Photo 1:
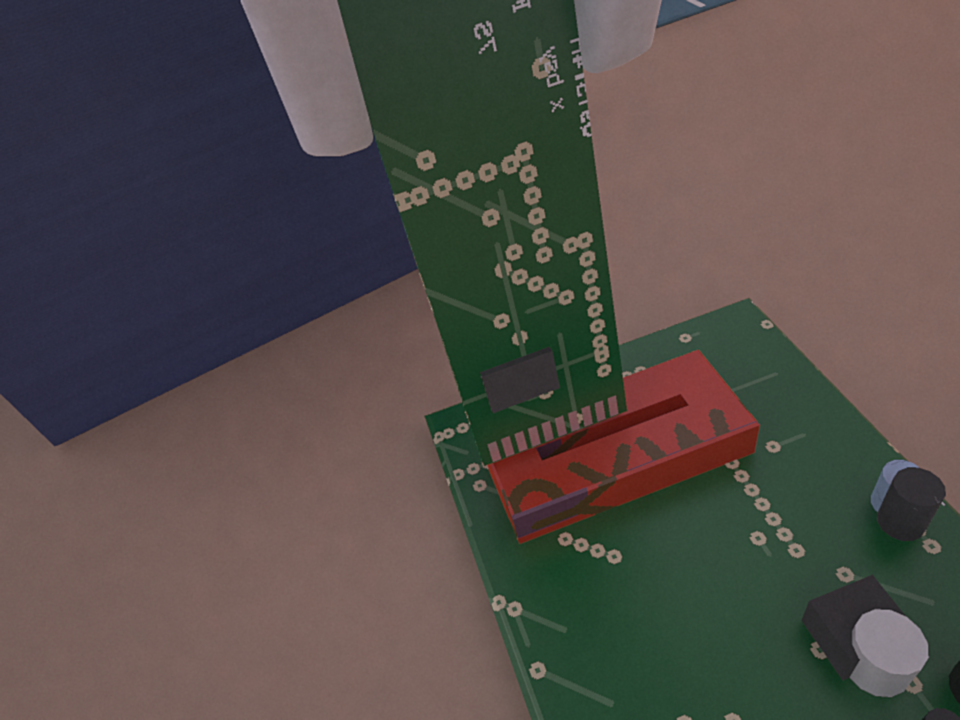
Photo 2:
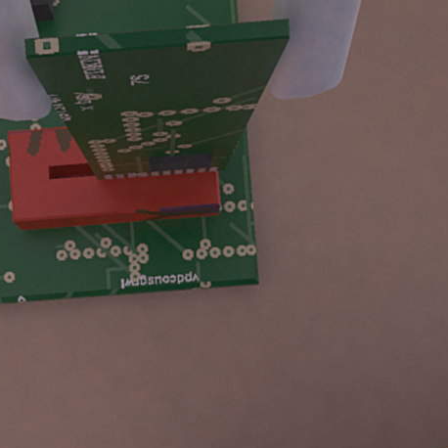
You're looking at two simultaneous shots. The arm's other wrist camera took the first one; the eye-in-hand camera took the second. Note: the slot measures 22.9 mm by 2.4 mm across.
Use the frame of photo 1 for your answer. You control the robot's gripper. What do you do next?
Tilt the grasped circuit board's upper end 3.3° right and 7.0° towards the camera, pivoting on its bottom. Shift the grasped circuit board 8 mm right and 1 mm away from the camera. Then push it straight in.
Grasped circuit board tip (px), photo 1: (554, 435)
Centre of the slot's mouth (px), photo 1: (612, 426)
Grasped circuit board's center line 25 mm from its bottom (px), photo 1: (522, 293)
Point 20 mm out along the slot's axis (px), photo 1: (607, 327)
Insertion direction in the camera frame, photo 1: [0.17, 0.68, 0.71]
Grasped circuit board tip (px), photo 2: (160, 170)
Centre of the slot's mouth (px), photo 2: (113, 167)
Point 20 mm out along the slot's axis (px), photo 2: (99, 124)
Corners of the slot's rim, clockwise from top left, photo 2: (48, 166), (177, 155), (178, 169), (49, 179)
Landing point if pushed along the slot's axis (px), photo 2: (160, 172)
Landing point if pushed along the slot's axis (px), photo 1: (555, 439)

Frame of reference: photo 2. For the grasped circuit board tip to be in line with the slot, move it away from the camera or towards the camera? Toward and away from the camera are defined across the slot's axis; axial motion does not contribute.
Away

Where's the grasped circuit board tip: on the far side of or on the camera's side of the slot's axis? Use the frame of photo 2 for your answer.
Camera's side
